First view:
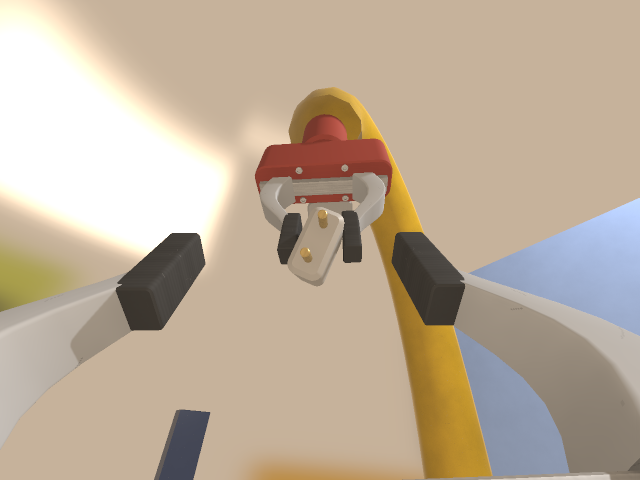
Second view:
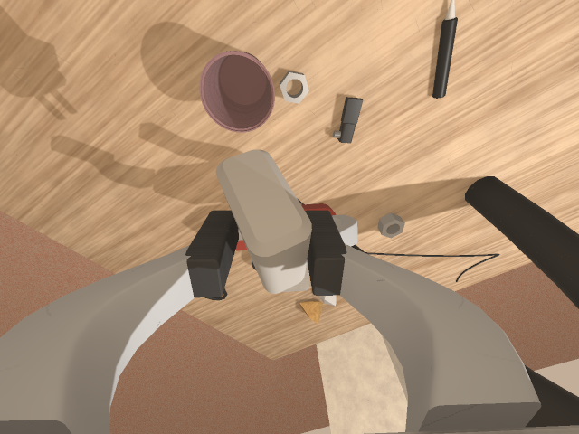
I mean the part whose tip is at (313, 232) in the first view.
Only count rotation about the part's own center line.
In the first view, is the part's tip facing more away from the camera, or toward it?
Toward
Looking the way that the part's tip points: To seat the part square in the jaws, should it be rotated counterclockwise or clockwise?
Clockwise
